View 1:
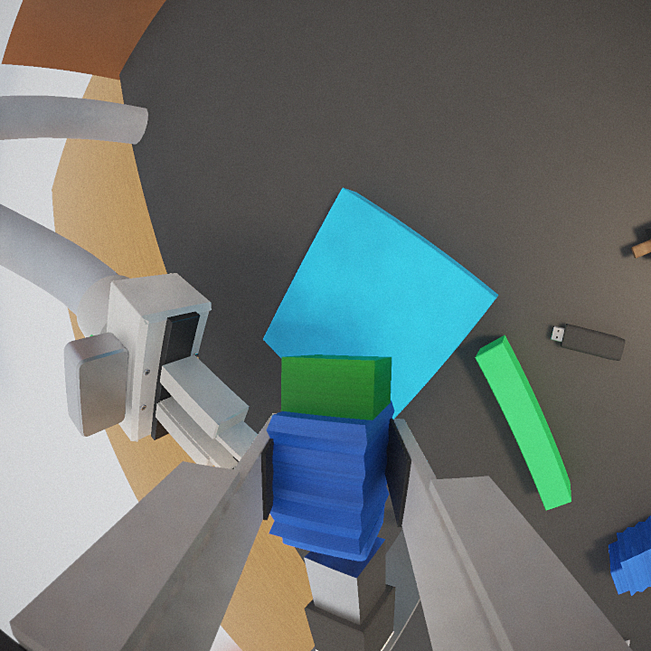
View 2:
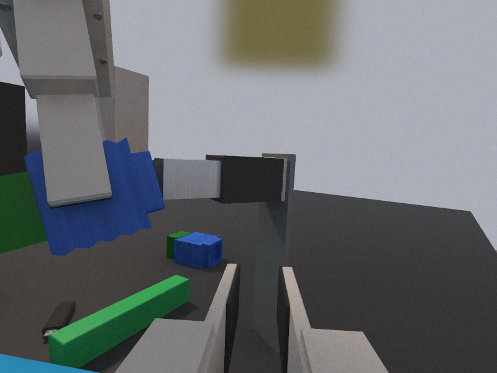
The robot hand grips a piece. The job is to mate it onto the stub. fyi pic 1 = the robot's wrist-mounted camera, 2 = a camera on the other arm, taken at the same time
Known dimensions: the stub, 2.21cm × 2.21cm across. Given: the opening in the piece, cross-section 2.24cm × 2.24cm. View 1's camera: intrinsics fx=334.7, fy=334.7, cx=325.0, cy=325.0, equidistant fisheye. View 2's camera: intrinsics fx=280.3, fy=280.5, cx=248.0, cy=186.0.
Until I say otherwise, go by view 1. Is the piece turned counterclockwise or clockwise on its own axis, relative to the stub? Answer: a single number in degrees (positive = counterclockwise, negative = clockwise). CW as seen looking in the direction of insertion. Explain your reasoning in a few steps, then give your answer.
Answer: Across its leading end, its midline runs from (298,524) to (375,539)
Matched to the stub, that would run from (303,520) to (372,544)
So it's rolled about 13° counterclockwise
So: 13
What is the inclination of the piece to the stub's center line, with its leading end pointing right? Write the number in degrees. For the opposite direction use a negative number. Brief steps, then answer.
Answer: Leading end at (335,532)
50 mm back along its center line: (340,407)
If it were straight, that would be at (322,416)
The difference has a component of 19.2 px right
At about 3.06 px/mm, that's 19.2 / 3.06 = 6.3 mm
Its back end leans asin(6.3 / 50) = 7° that way, so its leading end points left
So: -7
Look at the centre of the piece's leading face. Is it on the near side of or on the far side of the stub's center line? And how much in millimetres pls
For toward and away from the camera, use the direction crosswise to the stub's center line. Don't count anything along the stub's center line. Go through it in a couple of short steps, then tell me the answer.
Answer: View 1: leading end at (335,532), stub at (345,549)
View 2: leading end at (152,182), stub at (158,177)
Let g be the gap along the axis, d the offset away from view 1's camera, and s the offset to the right in view 1
s ≈ -2.9 mm
In view 1 it looks 6.9 mm out along the axis: 0.69 g + 0.72 d + 0.01 s = 6.9
In view 2 it looks 3.3 mm out along the axis: 0.97 g - 0.12 d + 0.2 s = 3.3
Solving: g = 4.6 mm, d = 5.2 mm
So: 5.2 mm to the far side
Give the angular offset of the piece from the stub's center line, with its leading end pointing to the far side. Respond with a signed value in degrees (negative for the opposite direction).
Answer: -11
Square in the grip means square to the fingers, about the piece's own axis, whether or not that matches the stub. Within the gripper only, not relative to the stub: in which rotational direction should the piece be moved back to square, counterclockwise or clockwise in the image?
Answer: Counterclockwise
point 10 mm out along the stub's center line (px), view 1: (343,531)
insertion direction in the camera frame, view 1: [0.10, 0.99, 0.14]
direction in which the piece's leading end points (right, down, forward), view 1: [-0.02, 1.00, -0.05]
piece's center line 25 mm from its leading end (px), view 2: (102,194)
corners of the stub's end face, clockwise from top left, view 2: (154,157), (163,158), (162,199), (153,193)
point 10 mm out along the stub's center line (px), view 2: (140,177)
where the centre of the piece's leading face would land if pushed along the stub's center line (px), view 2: (160,182)
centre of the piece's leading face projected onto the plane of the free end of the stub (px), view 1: (336,540)
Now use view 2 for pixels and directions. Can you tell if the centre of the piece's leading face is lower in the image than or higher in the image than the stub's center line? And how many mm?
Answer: 3.0 mm lower
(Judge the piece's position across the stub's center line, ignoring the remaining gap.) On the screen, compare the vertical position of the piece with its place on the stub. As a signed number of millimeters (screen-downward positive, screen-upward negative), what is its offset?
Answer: +3.0 mm
